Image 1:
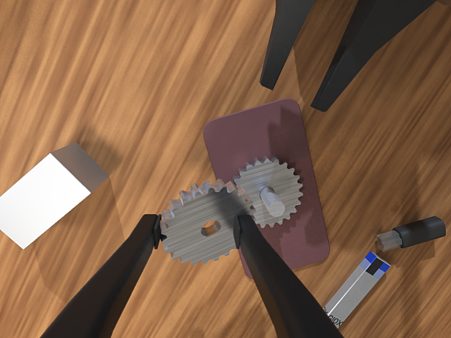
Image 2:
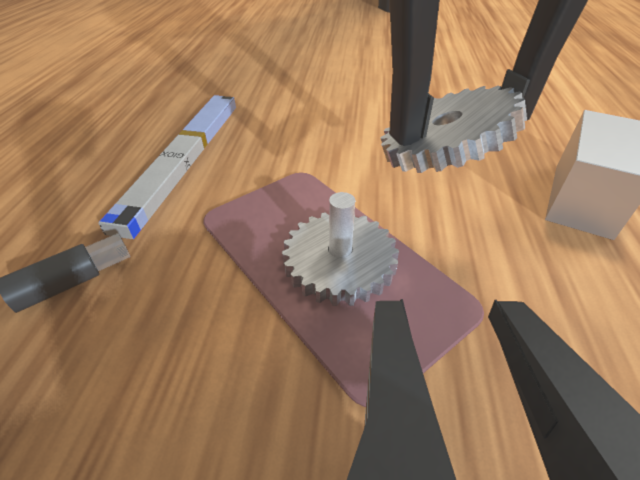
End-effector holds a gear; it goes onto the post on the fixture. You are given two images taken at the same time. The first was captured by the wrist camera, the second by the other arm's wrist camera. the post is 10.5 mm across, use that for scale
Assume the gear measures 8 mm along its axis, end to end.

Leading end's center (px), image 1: (206, 219)
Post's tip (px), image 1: (276, 209)
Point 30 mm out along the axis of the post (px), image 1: (290, 230)
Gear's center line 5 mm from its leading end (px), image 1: (209, 225)
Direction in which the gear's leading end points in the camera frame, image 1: [-0.36, -0.50, 0.79]
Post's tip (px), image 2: (342, 200)
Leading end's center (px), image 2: (451, 135)
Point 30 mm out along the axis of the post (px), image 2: (345, 133)
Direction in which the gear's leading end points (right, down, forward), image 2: [0.38, 0.76, 0.52]
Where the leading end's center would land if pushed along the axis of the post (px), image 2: (440, 180)
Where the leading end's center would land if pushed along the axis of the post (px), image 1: (206, 205)

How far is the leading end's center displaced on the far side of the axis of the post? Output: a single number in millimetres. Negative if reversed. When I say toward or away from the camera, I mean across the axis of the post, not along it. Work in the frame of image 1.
-17.8

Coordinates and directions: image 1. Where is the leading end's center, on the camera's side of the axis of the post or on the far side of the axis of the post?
Camera's side

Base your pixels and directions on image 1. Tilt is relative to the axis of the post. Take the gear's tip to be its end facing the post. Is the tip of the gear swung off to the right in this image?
No.

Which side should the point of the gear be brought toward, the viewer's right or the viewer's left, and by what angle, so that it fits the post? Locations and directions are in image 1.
The viewer's right, 10°

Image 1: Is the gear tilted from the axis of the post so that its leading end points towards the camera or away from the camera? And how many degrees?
22° towards

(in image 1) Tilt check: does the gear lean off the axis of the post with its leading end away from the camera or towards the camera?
Towards

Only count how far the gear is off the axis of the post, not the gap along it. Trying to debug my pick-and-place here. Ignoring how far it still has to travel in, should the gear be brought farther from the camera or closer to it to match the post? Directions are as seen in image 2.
Closer

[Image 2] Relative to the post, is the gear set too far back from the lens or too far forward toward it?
Too far back from the lens, 22.3 mm.
